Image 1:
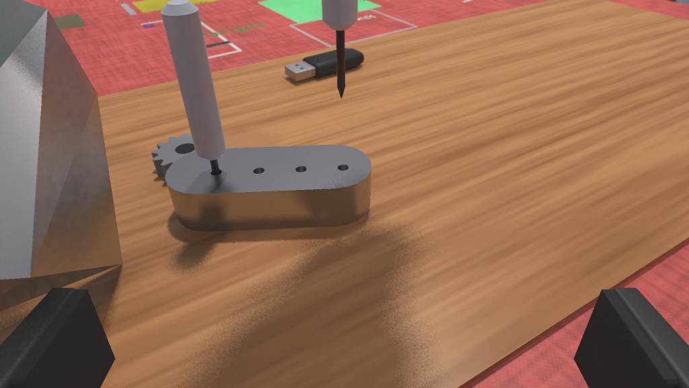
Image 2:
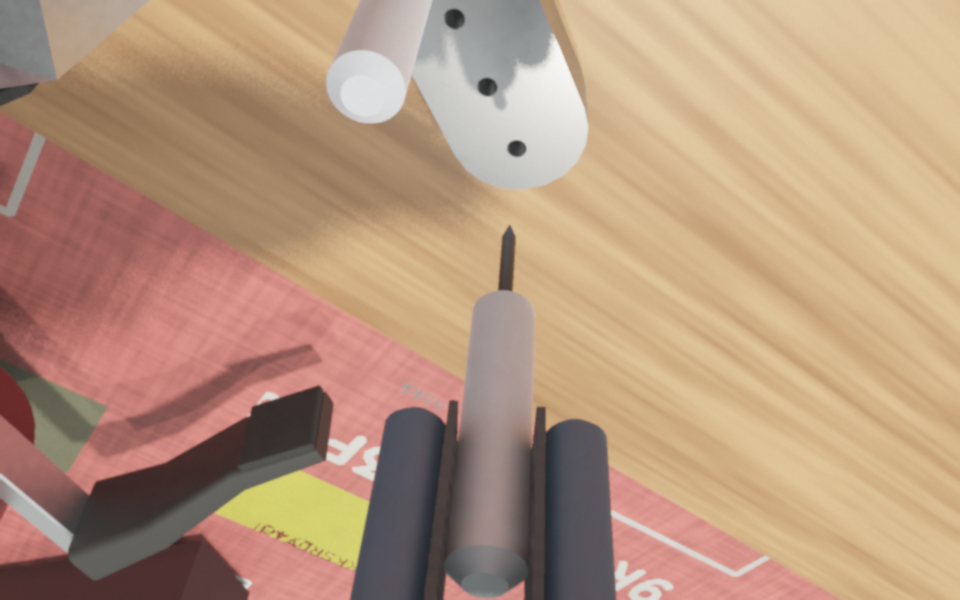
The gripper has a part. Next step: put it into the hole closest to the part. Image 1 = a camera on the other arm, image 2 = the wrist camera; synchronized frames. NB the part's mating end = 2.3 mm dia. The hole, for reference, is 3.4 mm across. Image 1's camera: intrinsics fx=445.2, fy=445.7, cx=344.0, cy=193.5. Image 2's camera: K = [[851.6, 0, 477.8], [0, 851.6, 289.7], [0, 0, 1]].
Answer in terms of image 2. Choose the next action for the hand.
It's lined up and straight, so slide it straight in.
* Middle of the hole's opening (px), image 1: (342,167)
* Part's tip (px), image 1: (341,98)
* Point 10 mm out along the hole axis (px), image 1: (342,139)
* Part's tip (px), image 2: (509,225)
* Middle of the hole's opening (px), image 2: (516,148)
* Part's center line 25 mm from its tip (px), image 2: (502,330)
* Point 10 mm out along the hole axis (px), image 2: (514,178)
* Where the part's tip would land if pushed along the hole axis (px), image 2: (515,148)
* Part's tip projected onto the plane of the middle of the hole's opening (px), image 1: (342,167)
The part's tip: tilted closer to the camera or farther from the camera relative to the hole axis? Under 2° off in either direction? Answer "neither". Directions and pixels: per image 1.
neither
